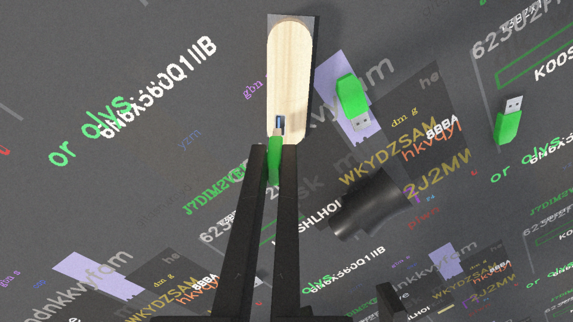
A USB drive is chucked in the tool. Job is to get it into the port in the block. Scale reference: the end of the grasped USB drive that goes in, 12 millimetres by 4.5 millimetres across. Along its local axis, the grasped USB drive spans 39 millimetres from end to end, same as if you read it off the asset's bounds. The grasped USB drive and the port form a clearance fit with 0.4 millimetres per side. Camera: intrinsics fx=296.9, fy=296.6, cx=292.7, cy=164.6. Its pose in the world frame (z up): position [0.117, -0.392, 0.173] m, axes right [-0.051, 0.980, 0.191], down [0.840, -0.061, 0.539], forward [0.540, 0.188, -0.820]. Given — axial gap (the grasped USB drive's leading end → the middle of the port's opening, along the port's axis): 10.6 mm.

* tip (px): (277, 137)
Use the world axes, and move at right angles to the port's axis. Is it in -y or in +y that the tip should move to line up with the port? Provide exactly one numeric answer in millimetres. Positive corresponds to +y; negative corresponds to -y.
+1.0
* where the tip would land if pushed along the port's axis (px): (278, 129)
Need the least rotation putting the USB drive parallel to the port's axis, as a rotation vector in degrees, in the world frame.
[0, 0, 0]
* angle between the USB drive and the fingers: 0°
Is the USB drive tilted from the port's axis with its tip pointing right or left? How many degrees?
0°
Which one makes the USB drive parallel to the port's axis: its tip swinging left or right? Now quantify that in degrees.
0°
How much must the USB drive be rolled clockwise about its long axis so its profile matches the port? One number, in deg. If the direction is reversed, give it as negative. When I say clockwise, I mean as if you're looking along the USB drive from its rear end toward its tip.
+3
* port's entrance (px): (280, 125)
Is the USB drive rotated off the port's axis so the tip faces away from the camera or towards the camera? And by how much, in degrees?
0°
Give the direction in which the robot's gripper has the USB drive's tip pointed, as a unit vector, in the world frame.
[0.00, 0.19, -0.98]
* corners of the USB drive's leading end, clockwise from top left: (273, 128), (281, 128), (281, 147), (274, 147)
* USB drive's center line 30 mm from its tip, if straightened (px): (274, 166)
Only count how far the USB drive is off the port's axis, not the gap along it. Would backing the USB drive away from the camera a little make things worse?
Yes
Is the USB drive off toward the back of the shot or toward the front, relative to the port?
Toward the back
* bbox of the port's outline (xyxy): [275, 115, 284, 135]
